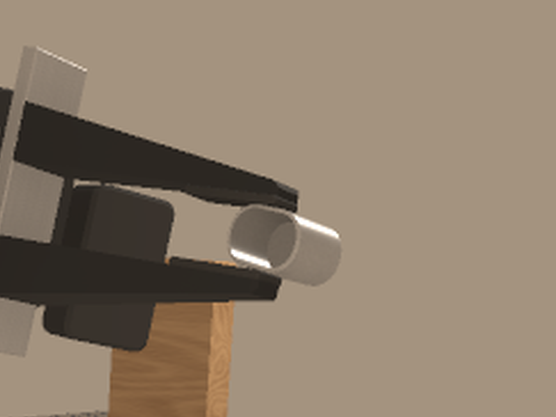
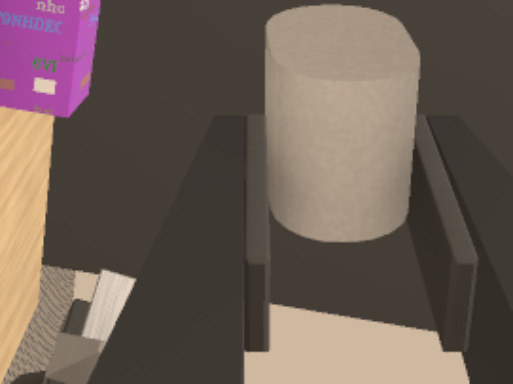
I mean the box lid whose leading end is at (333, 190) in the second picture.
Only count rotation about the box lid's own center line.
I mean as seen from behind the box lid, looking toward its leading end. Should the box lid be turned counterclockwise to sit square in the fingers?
no

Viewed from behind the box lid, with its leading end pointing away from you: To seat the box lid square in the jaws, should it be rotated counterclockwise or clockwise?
clockwise

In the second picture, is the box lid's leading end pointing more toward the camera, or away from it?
away
